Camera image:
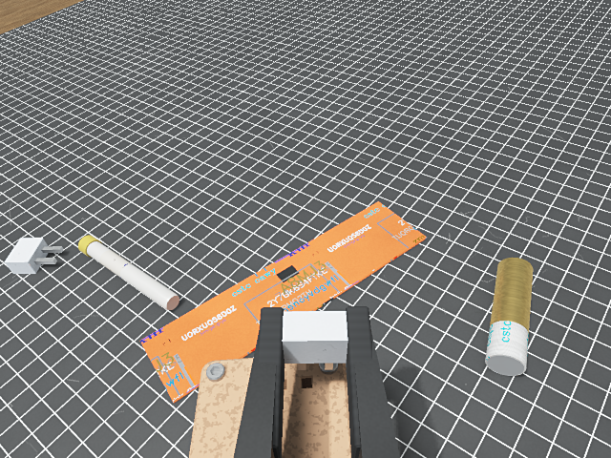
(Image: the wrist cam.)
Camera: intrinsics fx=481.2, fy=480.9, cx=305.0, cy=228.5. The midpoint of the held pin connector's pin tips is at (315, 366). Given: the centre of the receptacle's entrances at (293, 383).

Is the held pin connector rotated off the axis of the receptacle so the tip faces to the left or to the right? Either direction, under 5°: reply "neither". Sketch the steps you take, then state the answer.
Tip at (315, 366)
20 mm back along its center line: (314, 331)
If it were straight, that would be at (309, 328)
The difference has a component of 4.6 px to the right
At about 3.69 px/mm, that's 4.6 / 3.69 = 1.2 mm
Its rear end leans asin(1.2 / 20) = 3° that way, so its tip points to the left
Answer: neither
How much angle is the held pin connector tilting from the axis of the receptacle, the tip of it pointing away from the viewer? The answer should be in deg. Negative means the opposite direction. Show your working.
If it were straight, the held pin connector would be seen about 30° from end-on
It's seen about 27° from end-on
Its rear end leans 30 - 27 = 3° toward the viewer, so its tip points away from the viewer
Answer: 3
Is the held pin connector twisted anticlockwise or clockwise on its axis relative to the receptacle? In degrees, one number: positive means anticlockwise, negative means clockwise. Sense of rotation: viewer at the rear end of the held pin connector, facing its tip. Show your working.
Across its tip, its midline runs from (298, 366) to (332, 366)
Matched to the receptacle, that would run from (298, 366) to (332, 365)
So it's rolled about 2° clockwise
Answer: -2
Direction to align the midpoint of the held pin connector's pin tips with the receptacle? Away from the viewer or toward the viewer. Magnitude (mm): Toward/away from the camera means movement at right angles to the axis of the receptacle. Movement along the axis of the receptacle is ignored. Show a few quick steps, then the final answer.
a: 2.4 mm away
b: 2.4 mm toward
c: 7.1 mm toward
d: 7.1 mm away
Tip at (315, 366), receptacle at (293, 383)
Gap along the axis ≈ 11.8 mm
Pushed straight in, it lands at (318, 385)
Its miss has a component of 7.0 px toward the viewer
Scale that way ≈ 2.91 px/mm
Offset = 7.0 / 2.91 = 2.4 mm
Answer: a
